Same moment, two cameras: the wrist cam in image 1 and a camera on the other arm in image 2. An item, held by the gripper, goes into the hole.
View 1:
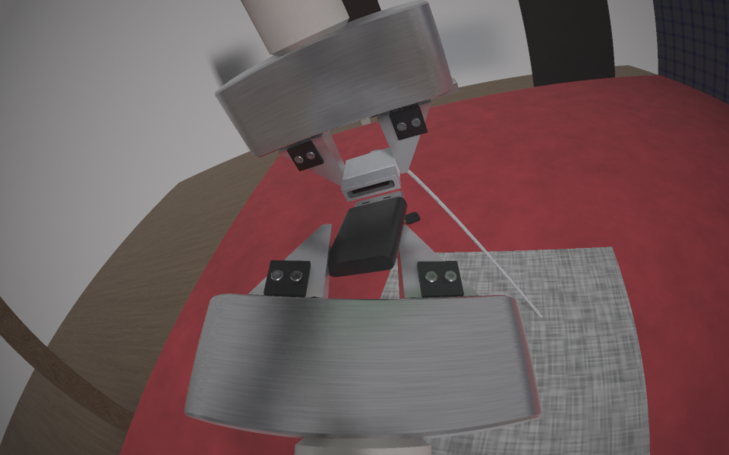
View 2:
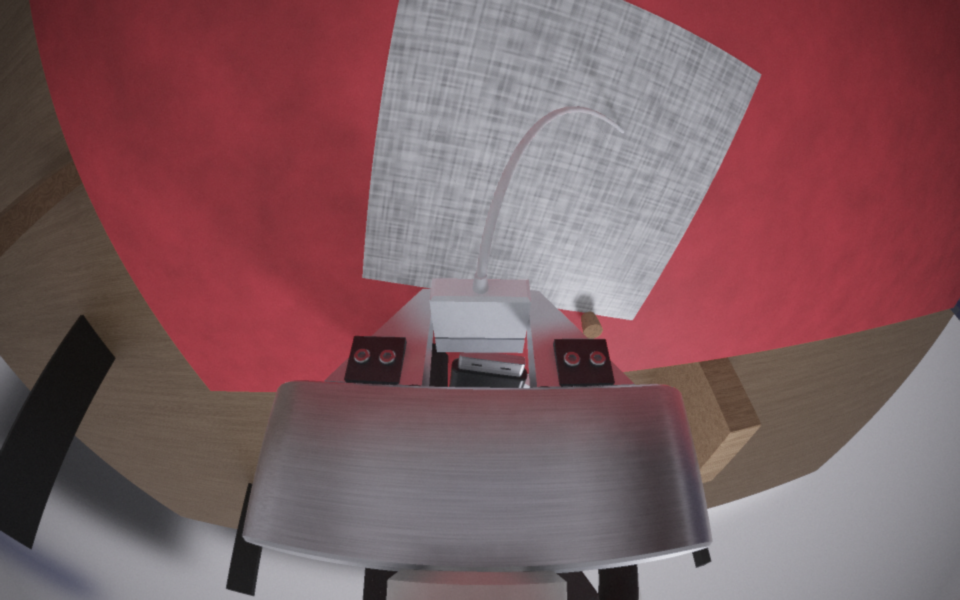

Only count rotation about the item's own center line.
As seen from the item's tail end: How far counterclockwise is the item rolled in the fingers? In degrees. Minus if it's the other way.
25

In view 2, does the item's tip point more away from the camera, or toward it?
toward
